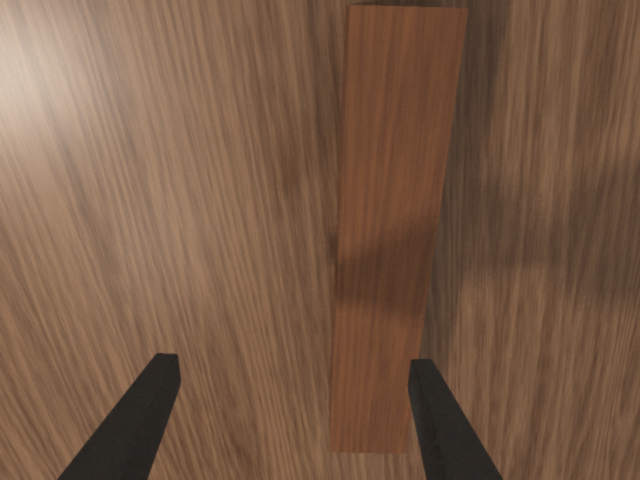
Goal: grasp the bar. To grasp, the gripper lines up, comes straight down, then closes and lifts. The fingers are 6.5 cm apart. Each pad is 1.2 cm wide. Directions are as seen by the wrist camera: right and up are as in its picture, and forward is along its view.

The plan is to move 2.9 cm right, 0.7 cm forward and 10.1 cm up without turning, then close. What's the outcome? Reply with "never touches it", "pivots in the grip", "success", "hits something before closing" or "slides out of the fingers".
success
